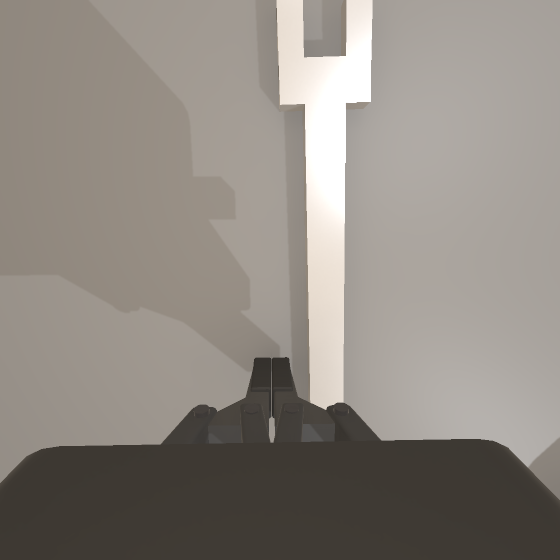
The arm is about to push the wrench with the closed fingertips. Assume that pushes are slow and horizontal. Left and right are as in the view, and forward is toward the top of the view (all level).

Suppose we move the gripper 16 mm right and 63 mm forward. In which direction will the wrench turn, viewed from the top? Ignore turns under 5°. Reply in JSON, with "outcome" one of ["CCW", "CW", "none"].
{"outcome": "none"}

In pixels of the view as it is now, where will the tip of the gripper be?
[314, 217]
